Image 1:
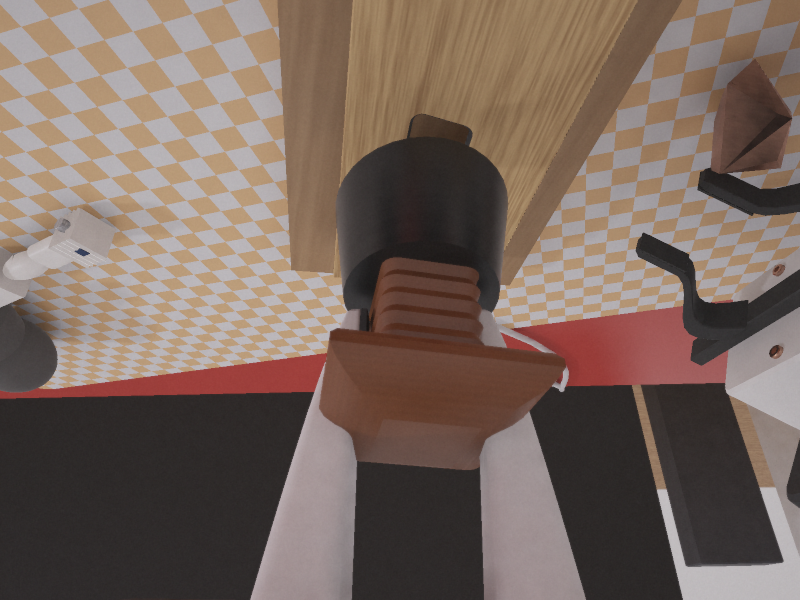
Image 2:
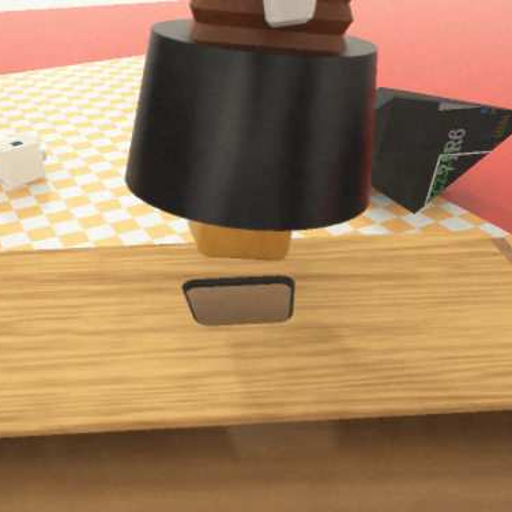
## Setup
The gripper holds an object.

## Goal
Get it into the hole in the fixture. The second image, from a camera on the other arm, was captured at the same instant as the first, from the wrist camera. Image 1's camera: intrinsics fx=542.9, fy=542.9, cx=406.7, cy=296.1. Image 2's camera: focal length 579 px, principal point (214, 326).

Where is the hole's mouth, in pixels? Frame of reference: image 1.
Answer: (435, 151)

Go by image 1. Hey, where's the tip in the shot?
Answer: (420, 180)

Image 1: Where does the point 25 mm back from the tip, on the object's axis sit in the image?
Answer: (420, 244)

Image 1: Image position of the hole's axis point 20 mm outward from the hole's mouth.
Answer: (438, 203)

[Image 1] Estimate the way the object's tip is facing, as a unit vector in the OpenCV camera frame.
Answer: [0.02, -0.80, 0.59]

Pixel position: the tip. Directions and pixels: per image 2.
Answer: (241, 242)

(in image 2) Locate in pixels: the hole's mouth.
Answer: (240, 299)

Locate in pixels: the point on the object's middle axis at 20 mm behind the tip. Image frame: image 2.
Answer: (250, 155)

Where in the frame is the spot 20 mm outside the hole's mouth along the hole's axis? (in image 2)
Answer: (241, 222)

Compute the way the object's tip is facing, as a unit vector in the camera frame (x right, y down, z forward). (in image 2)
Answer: [-0.08, 0.82, 0.57]

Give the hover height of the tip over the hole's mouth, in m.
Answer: 0.0123

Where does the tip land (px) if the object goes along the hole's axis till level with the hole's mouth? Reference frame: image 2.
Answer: (240, 287)

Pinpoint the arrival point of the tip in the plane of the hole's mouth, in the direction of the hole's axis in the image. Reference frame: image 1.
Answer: (419, 149)

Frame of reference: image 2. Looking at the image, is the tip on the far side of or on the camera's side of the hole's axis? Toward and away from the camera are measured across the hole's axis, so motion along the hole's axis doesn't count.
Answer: far side

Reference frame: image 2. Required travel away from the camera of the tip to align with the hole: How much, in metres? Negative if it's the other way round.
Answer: -0.0050

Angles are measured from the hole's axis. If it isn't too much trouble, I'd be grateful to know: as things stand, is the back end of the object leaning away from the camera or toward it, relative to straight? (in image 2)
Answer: Away

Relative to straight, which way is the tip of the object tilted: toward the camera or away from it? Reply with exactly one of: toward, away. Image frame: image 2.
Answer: toward

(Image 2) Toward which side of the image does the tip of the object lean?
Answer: Left

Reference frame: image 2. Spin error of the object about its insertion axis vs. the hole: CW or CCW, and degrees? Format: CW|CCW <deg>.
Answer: CW 2.2
